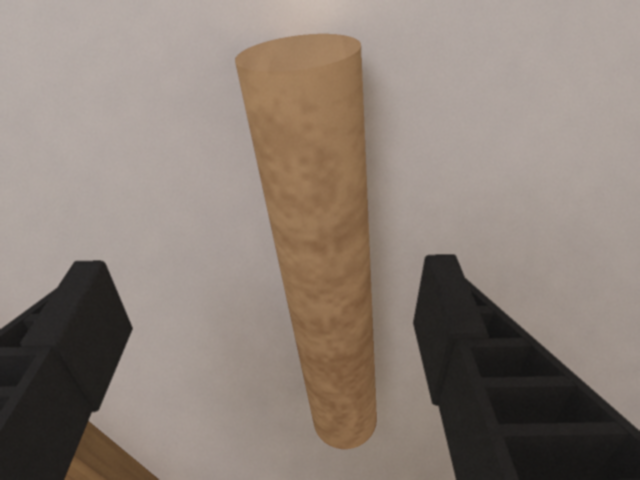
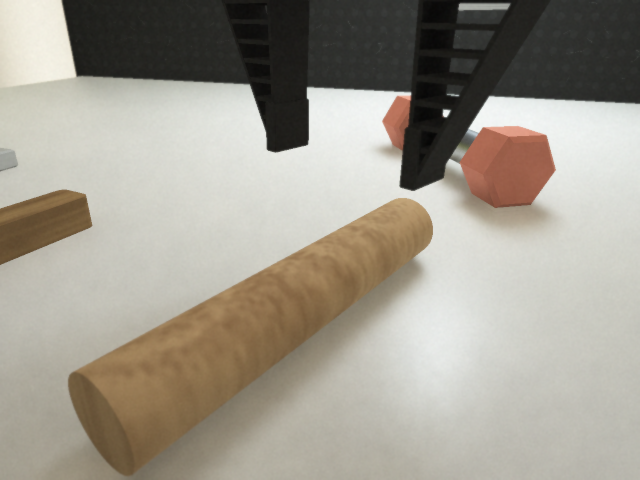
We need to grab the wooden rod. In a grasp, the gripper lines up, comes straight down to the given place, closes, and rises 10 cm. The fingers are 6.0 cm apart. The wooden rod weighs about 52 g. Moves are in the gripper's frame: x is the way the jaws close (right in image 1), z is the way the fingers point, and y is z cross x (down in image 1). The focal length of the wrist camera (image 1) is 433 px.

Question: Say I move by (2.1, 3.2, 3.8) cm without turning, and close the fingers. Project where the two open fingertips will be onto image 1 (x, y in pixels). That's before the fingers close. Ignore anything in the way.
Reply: (259, 280) and (449, 277)

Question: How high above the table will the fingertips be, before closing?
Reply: 1.2 cm

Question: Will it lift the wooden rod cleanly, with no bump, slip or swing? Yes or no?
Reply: Yes

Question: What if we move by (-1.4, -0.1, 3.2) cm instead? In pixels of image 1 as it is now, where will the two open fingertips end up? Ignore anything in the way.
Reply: (106, 205) and (339, 201)
